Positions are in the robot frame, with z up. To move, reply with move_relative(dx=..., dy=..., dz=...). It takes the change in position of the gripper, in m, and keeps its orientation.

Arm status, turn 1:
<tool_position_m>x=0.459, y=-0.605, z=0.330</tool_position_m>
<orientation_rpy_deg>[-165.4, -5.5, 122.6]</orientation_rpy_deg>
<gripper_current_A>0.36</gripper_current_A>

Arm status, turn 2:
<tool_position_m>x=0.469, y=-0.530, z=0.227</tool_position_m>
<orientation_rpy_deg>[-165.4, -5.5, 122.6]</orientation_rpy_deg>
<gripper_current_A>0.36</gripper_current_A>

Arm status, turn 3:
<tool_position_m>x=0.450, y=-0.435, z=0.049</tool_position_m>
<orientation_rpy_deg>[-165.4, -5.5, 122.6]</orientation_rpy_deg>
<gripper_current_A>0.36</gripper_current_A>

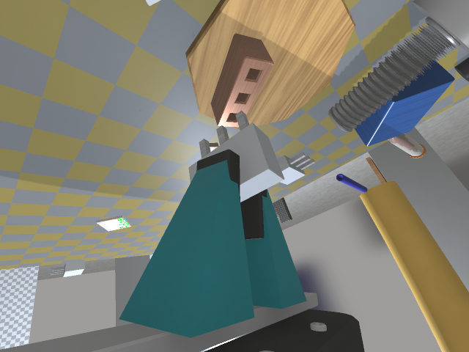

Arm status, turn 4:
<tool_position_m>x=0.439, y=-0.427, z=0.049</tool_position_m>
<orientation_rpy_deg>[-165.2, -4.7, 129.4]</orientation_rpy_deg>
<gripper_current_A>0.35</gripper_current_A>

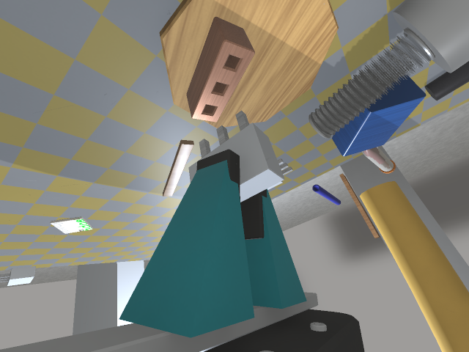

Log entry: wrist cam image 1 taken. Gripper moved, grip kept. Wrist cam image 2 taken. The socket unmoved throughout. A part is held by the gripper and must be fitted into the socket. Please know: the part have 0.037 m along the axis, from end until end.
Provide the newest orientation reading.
[-165.2, -4.7, 129.4]

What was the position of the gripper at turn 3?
x=0.450, y=-0.435, z=0.049
